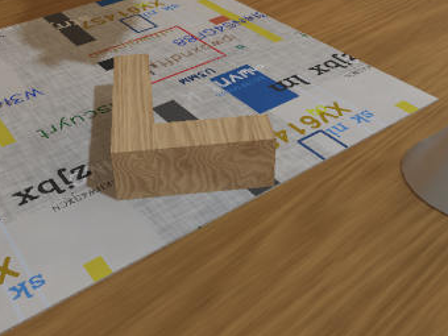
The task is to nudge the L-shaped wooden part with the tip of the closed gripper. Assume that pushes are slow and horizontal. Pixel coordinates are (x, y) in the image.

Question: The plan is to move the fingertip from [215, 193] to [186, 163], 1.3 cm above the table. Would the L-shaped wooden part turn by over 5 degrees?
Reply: No
